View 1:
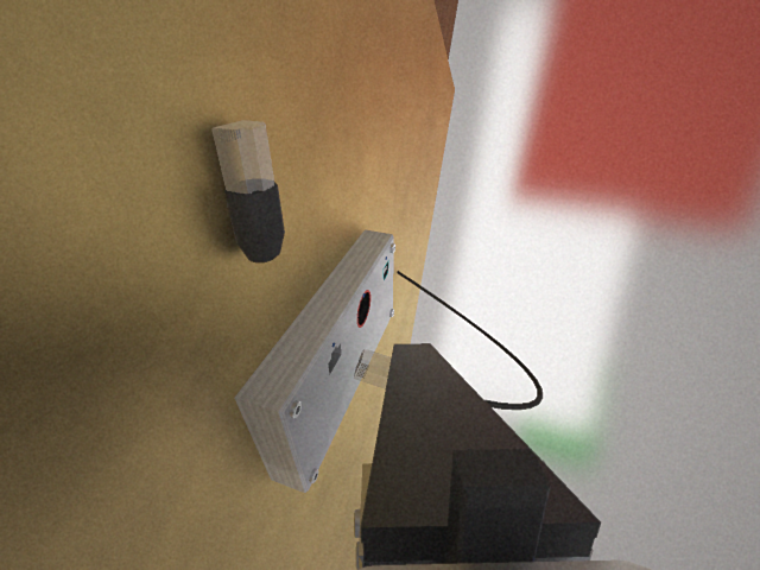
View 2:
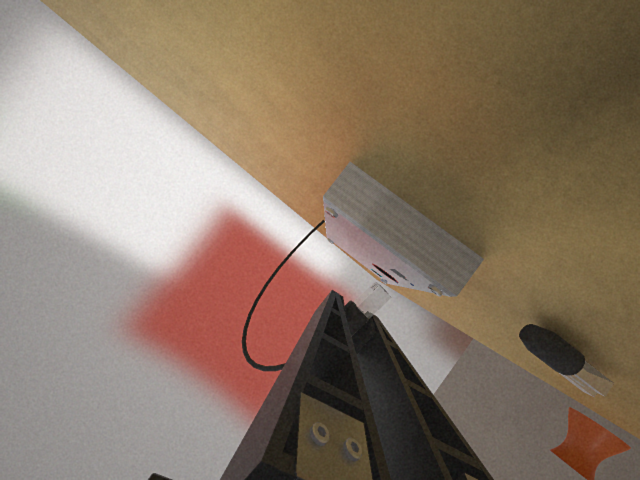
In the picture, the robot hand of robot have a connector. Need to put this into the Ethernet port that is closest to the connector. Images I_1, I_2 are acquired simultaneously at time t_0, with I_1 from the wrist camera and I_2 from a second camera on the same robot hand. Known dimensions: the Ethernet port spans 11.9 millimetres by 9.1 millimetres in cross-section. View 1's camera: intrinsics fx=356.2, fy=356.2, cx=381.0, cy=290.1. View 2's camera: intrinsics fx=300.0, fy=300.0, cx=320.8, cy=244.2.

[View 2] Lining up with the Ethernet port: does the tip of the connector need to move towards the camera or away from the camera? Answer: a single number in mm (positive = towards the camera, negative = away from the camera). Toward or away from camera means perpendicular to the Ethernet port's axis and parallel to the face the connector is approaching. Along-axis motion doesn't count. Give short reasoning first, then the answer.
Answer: View 2: leading end at [382, 288], Ethernet port at [397, 273]
View 1: leading end at [359, 363], Ethernet port at [335, 358]
Let g be the gap along the axis, d the offset away from view 2's camera, and s the offset to the right in view 2
s ≈ -1.5 mm
In view 2 it looks 9.9 mm out along the axis: 0.99 g + 0.13 d = 9.9
In view 1 it looks -0.9 mm across the axis (down is positive): -0.89 d - 0.46 s = -0.9
Solving: g = 9.8 mm, d = 1.8 mm
So: 1.8
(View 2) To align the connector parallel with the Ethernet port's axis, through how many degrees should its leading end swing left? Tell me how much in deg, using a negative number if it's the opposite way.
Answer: 10
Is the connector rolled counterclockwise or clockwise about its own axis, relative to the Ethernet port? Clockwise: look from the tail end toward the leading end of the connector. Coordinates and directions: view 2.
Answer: clockwise
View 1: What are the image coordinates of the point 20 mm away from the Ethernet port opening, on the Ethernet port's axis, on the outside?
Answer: [381, 371]
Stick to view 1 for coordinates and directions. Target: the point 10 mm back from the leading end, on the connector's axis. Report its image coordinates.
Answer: [382, 370]
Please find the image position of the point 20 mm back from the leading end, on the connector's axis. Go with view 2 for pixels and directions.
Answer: [352, 316]
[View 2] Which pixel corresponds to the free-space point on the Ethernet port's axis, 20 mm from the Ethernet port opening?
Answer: [372, 307]
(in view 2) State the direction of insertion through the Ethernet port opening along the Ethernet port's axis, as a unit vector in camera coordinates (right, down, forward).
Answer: [0.61, -0.79, 0.05]
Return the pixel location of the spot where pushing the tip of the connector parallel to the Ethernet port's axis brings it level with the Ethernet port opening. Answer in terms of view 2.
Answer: [394, 271]
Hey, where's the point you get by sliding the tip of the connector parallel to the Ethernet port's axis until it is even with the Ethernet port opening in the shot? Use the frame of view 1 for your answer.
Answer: [337, 357]
